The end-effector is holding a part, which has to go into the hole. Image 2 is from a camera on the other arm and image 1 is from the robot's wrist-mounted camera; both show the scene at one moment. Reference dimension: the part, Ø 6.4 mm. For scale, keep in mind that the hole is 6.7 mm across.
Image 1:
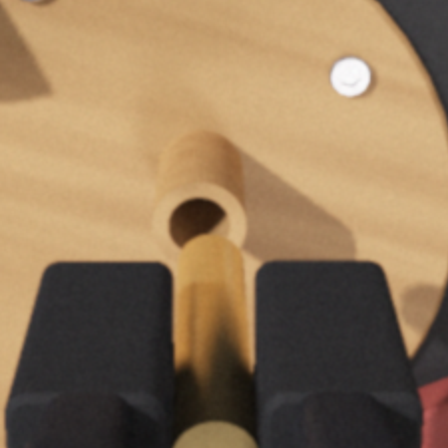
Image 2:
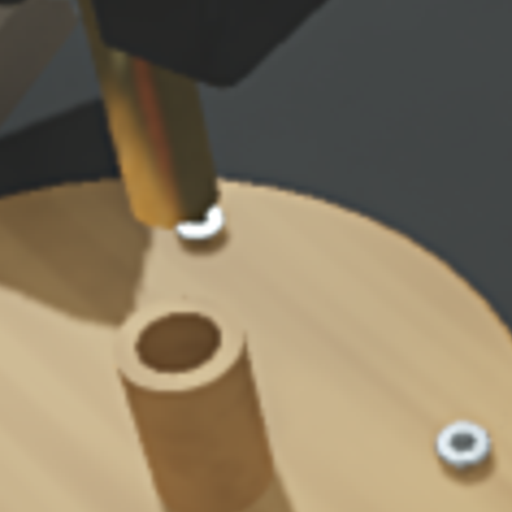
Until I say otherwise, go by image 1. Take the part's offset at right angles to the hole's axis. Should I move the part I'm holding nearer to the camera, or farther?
I should move it farther.

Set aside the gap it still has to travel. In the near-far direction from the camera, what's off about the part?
It's too near the camera.

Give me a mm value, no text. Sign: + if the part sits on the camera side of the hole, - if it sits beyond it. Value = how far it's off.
2.2

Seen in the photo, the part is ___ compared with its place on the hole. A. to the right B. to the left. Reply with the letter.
A
